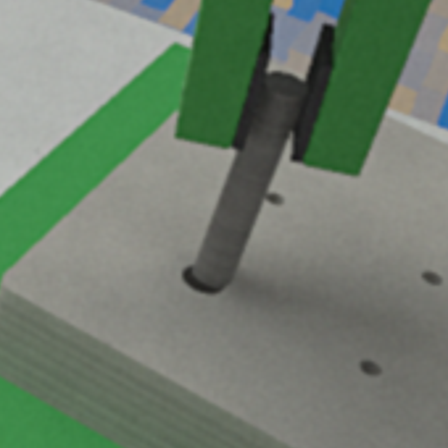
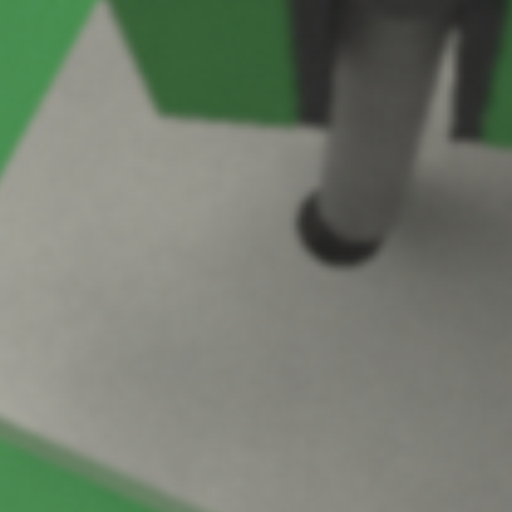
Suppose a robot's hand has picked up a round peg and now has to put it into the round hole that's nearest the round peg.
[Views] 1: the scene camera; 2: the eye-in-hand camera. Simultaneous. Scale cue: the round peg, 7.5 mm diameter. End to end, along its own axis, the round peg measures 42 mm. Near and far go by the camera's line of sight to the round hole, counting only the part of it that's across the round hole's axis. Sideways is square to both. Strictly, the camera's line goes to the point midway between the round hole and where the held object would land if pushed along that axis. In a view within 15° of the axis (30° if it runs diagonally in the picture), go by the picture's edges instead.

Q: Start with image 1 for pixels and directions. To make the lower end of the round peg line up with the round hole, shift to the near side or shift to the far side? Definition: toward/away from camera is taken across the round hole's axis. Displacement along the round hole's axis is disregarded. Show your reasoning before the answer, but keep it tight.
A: Image 1: tip at x=212, y=273, round hole at x=203, y=279
Image 2: tip at x=360, y=201, round hole at x=341, y=225
Let g be the gap along the axis, d the offset away from image 1's camera, and s the offset to the right in image 1
s ≈ 1.1 mm
In image 1 it looks 1.6 mm out along the axis: 0.79 g + 0.61 d = 1.6
In image 2 it looks 2.3 mm out along the axis: 0.32 g + 0.94 d - 0.06 s = 2.3
Solving: g = 0.1 mm, d = 2.5 mm
Final answer: Near side
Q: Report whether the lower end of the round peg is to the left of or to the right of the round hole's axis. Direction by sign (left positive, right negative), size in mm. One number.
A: -1.1
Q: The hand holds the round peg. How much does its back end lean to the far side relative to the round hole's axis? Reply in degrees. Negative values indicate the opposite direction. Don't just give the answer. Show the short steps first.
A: Tip at x=212, y=273
30 mm back along its center line: x=264, y=140
If it were straight, that would be at x=264, y=140
The difference has a component of 0.0 px to the far side
At about 3.22 px/mm, that's 0.0 / 3.22 = 0.0 mm
Its back end leans asin(0.0 / 30) = 0° that way
Final answer: 0
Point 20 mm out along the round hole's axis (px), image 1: x=236, y=192
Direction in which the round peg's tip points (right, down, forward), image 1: [-0.16, 0.76, 0.63]
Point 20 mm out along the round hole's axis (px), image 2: x=356, y=138
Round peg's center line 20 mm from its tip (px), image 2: x=378, y=110
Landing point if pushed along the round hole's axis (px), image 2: x=360, y=201
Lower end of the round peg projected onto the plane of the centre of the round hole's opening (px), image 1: x=212, y=273
